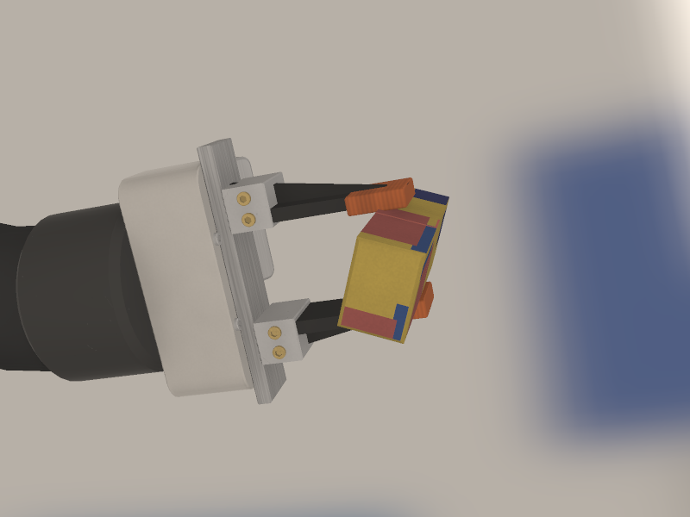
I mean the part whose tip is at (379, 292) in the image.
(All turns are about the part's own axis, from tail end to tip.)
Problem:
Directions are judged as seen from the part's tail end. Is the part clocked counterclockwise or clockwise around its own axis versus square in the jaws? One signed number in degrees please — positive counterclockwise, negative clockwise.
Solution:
+24

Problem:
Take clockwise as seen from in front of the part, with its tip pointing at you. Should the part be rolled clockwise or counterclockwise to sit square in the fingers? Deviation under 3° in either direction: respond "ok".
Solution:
Counterclockwise

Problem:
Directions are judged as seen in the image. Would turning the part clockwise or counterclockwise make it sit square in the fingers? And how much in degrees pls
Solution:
24° counterclockwise
